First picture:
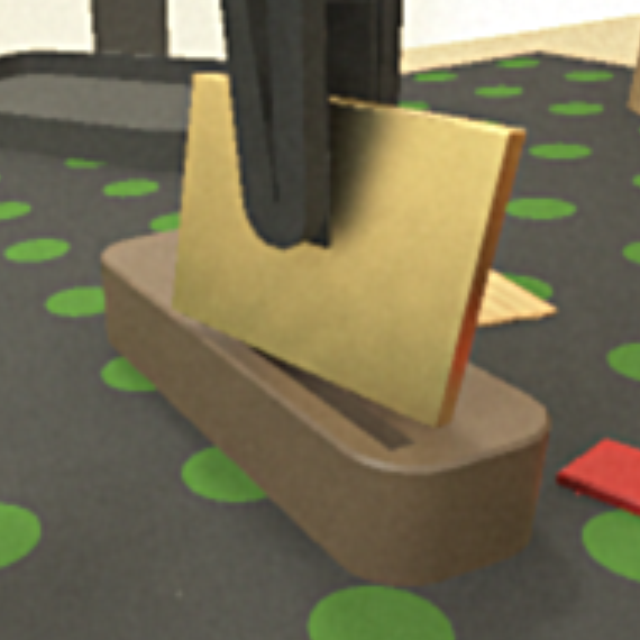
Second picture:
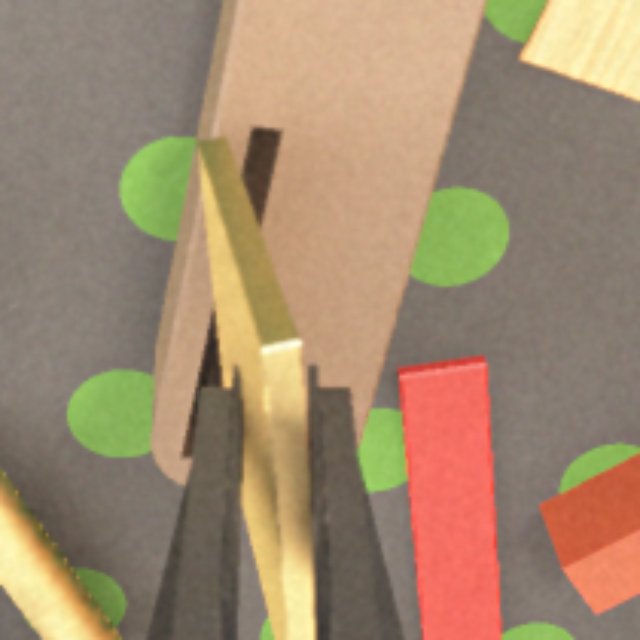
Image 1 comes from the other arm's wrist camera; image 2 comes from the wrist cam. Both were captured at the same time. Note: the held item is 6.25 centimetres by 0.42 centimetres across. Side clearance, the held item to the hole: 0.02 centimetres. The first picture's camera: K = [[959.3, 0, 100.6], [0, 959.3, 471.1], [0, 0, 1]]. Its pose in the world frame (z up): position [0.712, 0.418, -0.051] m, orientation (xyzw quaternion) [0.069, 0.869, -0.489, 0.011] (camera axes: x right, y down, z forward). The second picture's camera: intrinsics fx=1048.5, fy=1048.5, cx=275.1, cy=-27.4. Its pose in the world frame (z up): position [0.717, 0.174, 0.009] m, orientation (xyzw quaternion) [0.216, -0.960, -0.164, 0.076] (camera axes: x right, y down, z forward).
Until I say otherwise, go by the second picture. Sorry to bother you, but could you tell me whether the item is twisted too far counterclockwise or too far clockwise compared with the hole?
Counterclockwise
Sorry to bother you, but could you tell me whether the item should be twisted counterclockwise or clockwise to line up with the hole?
Clockwise
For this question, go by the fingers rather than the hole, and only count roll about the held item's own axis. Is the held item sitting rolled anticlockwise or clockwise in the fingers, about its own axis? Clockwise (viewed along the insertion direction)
anticlockwise
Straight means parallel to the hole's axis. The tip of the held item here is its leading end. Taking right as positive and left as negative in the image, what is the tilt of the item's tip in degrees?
-9°
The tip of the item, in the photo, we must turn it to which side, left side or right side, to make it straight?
right
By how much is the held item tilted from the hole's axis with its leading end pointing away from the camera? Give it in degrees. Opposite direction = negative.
-2
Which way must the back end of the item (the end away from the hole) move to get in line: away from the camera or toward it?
Toward it
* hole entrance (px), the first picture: [294, 368]
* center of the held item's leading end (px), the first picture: [294, 360]
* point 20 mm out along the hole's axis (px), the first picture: [296, 260]
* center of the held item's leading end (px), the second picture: [229, 310]
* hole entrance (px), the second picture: [228, 304]
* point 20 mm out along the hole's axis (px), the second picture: [233, 396]
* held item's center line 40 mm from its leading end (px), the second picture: [291, 528]
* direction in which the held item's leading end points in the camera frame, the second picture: [-0.23, -0.37, 0.90]
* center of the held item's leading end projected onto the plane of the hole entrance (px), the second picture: [228, 303]
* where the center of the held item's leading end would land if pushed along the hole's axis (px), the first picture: [294, 368]
